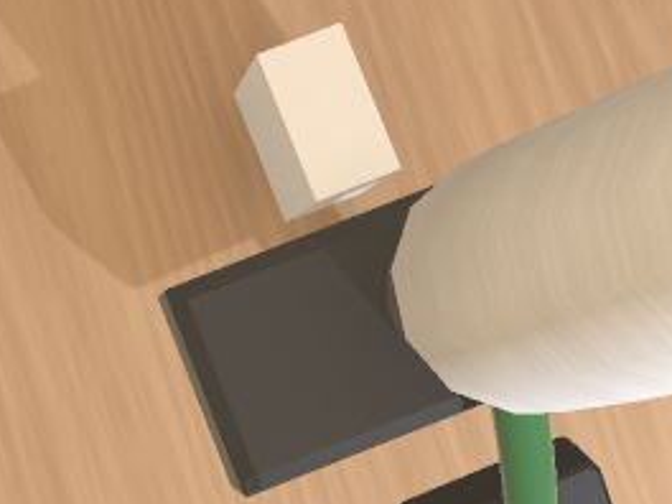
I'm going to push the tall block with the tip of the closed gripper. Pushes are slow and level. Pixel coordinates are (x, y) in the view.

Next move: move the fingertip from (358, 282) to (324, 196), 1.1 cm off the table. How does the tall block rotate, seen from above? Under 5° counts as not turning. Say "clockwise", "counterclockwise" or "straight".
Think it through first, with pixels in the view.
In the view, it goes mostly up.
The center of mass is at (311, 128). Projected to the push's height, it's at (300, 139).
The push's line passes through the center of mass.
Pushing up, through the center of mass, slides it with almost no turn.
Answer: straight
